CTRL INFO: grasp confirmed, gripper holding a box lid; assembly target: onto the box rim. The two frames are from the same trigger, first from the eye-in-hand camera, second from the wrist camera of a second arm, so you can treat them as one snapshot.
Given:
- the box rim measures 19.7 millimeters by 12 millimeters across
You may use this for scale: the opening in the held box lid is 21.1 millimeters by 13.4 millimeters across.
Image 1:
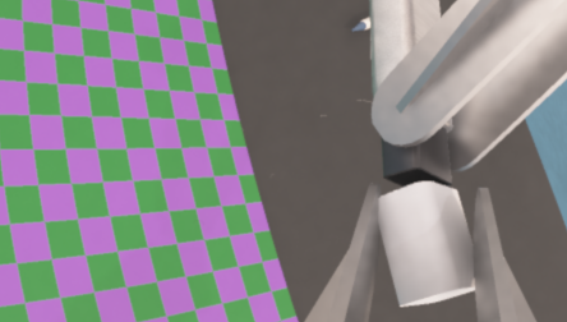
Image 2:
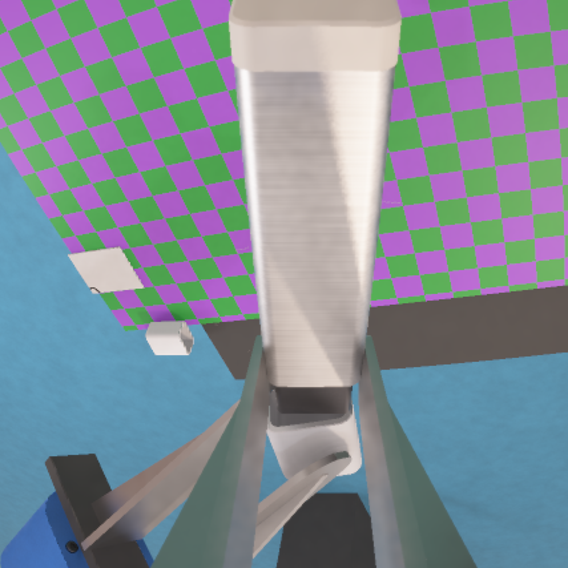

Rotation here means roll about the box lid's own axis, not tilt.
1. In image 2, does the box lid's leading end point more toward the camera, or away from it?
Toward

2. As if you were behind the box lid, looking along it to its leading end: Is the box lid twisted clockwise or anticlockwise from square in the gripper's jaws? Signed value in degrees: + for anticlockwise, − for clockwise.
+26

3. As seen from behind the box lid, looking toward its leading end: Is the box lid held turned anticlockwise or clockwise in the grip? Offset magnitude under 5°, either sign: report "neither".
Anticlockwise
